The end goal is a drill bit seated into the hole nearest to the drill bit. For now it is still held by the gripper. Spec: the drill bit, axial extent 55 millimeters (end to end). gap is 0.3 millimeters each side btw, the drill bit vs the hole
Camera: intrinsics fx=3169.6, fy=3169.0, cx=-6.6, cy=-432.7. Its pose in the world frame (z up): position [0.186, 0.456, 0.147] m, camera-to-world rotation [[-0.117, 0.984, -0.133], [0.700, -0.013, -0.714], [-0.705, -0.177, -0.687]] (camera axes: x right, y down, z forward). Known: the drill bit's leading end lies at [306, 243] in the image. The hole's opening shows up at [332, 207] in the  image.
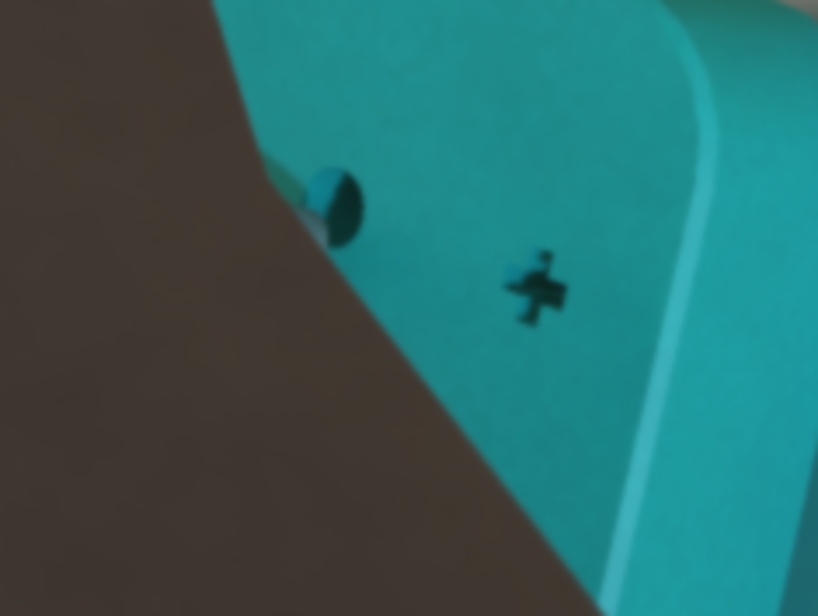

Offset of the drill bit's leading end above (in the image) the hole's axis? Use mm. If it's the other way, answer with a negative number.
-1.8
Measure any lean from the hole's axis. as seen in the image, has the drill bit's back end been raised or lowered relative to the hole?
it's been raised.
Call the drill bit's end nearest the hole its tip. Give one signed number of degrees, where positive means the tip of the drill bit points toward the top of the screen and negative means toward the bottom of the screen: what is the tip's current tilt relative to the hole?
-8
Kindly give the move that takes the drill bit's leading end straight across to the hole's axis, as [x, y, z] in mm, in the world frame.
[-1.9, 0.1, 0.0]
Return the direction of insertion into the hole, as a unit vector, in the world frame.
[0.00, 0.00, -1.00]
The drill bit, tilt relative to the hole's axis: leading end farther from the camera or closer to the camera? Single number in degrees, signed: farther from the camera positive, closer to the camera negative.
-4
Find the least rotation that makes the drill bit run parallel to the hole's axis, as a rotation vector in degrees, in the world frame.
[-5, 8, 0]
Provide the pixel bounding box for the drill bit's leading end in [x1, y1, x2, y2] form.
[281, 209, 332, 278]
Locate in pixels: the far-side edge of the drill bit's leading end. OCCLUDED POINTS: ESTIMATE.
[282, 242]
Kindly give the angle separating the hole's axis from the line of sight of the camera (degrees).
39
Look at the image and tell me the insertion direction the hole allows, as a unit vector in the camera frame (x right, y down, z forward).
[0.70, 0.18, 0.69]
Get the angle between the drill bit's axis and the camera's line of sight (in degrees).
44
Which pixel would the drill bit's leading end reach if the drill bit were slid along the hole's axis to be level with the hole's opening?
[327, 244]
